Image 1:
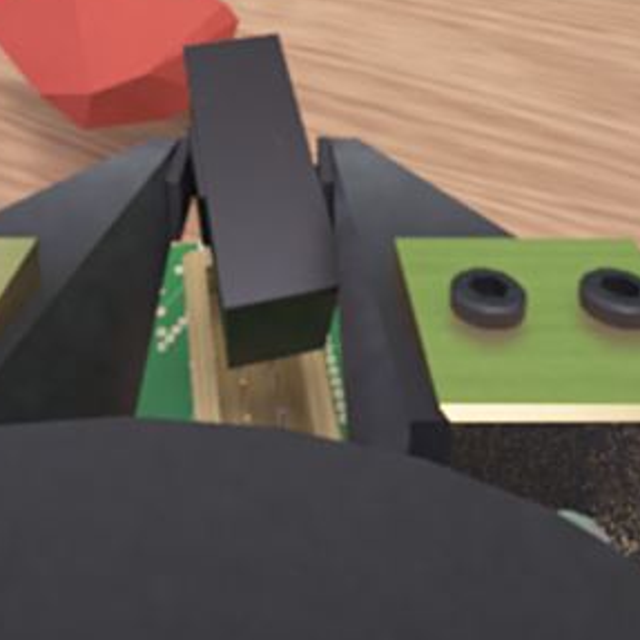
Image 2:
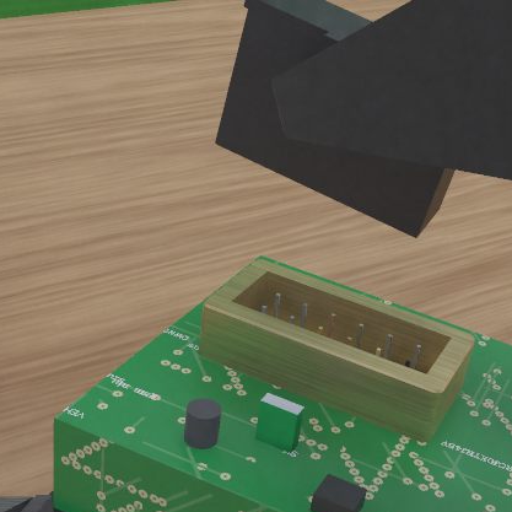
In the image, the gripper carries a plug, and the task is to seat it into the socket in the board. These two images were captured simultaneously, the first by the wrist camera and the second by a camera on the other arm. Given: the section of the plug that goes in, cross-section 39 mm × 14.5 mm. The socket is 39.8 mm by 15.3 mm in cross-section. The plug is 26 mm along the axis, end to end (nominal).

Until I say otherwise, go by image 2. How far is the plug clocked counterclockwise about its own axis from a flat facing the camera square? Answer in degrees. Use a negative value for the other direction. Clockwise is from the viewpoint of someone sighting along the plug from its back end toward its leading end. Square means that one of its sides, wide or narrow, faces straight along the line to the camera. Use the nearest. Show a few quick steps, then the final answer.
Across its leading end, its midline runs from [233, 133] to [427, 224]
Square to the camera, that would run from [224, 141] to [432, 214]
So it's rolled about 14° clockwise
=> -14
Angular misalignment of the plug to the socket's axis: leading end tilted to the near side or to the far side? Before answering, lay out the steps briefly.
Leading end at [329, 178]
10 mm back along its center line: [346, 127]
If it were straight, that would be at [338, 124]
The difference has a component of 0.7 px to the near side
At about 1.96 px/mm, that's 0.7 / 1.96 = 0.4 mm
Its back end leans asin(0.4 / 10) = 2° that way, so its leading end points to the far side
=> far side
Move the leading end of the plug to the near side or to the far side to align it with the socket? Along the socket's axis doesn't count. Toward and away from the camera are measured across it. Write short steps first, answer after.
Image 2: leading end at [329, 178], socket at [342, 319]
Image 1: leading end at [253, 236], socket at [257, 358]
Let g be the gap along the axis, d the offset away from image 2's camera, and s the offset to the right in image 2
s ≈ -7.0 mm
In image 2 it looks 24.2 mm out along the axis: 0.86 g + 0.51 d + 0.01 s = 24.2
In image 1 it looks -0.2 mm across the axis (right is positive): 0.9 d + 0.43 s = -0.2
Solving: g = 26.4 mm, d = 3.1 mm
=> near side
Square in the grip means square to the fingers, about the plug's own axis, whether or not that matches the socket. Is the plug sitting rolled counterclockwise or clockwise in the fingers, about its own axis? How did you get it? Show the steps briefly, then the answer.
Across its leading end, its midline runs from [233, 133] to [427, 224]
Square in the fingers, that would run from [245, 128] to [418, 232]
So it's rolled about 12° counterclockwise
=> counterclockwise
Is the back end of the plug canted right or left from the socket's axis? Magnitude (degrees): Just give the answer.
right, 8 degrees
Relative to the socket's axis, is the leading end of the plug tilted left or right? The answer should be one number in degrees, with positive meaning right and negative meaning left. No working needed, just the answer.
-8
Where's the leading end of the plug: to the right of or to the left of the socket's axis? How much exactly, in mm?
left, 7.0 mm
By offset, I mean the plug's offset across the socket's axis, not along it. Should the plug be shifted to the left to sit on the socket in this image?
No
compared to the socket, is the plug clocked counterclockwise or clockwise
counterclockwise
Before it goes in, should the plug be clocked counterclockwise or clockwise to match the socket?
clockwise
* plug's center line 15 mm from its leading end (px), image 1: [254, 191]
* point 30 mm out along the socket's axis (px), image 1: [255, 267]
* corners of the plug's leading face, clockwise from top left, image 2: [214, 144], [250, 123], [438, 210], [416, 239]
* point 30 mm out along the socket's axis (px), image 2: [371, 173]
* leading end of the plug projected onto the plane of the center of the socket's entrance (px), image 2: [307, 305]
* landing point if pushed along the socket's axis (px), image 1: [255, 317]
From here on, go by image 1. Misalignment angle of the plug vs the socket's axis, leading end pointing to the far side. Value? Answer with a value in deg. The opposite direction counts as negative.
8
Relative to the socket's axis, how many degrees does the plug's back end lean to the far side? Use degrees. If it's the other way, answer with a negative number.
-8
